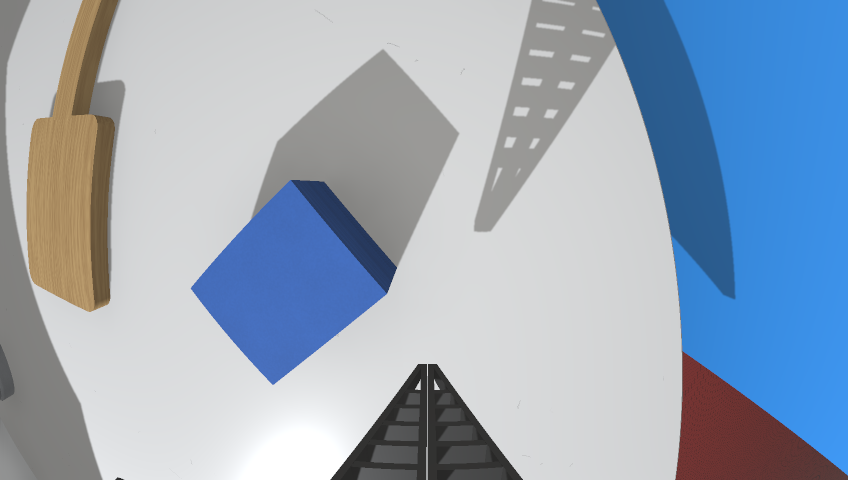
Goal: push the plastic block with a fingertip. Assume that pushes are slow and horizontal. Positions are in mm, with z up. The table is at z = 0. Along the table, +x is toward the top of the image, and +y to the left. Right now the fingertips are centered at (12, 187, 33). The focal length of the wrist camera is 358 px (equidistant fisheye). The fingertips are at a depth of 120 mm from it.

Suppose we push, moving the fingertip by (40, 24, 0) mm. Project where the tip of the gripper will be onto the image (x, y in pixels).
(354, 255)

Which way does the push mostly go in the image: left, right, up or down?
up

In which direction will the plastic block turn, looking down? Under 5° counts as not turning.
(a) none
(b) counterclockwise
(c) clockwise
b

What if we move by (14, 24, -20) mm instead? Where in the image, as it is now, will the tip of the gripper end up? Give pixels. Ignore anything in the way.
(367, 311)

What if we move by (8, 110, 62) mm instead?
(57, 393)

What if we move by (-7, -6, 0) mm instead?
(444, 384)

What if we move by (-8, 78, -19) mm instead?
(249, 354)

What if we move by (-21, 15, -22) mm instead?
(392, 386)
